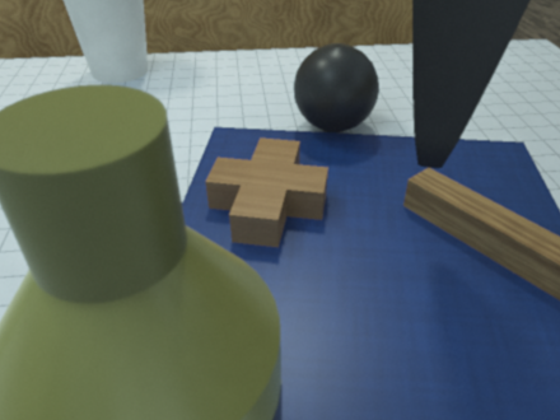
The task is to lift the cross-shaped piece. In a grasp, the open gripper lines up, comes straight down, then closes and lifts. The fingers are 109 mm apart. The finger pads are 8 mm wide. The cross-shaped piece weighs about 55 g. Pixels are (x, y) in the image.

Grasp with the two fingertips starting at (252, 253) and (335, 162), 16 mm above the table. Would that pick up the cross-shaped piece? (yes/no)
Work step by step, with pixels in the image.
Way in: clear.
The fingers overlap it by 7 mm from their tips.
Width at the pads: 65 mm
Once gripped, the pads press on it about 10° from head-on.
Weight: about 55 g
Center of mass: (268, 187), 28 mm horizontally from the middle of where it's gripped
The pads can hold that.
Answer: yes
